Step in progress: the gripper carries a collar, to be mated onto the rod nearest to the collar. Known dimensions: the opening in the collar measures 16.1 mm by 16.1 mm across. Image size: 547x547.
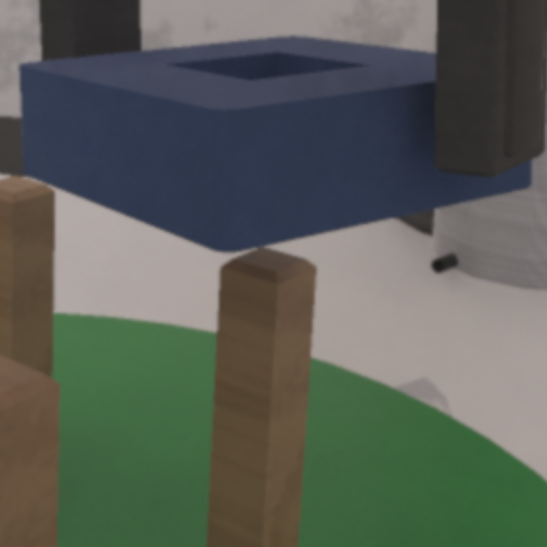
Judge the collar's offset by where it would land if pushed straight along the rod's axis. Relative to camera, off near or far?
Near

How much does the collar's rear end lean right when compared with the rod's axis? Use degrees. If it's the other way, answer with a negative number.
-4

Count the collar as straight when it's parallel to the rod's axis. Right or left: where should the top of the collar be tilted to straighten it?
right

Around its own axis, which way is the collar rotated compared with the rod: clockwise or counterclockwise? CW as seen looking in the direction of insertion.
clockwise

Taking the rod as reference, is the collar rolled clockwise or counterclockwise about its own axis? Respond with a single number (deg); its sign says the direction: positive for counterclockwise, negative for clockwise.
-18

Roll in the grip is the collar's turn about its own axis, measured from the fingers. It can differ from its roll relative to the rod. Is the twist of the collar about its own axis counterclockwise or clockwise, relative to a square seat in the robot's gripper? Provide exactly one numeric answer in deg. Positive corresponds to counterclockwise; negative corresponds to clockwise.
-18

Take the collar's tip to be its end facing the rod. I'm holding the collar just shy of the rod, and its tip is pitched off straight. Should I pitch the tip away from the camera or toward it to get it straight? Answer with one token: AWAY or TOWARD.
AWAY

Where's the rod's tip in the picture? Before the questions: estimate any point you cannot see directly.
(269, 258)

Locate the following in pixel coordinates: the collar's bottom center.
(266, 180)

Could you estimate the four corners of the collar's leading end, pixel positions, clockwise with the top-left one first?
(17, 173), (294, 130), (540, 187), (223, 256)

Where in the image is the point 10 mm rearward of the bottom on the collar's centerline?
(265, 92)

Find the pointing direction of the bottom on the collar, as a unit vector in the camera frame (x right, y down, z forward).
[0.03, 0.98, 0.17]

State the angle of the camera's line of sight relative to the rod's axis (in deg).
71°

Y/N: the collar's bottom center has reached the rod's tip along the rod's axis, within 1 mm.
no

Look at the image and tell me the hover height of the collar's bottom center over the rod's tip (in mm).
12 mm

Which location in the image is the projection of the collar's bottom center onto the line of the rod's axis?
(274, 164)

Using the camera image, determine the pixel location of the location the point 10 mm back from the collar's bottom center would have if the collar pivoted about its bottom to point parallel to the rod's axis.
(271, 92)

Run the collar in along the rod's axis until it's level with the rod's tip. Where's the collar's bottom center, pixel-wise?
(260, 278)
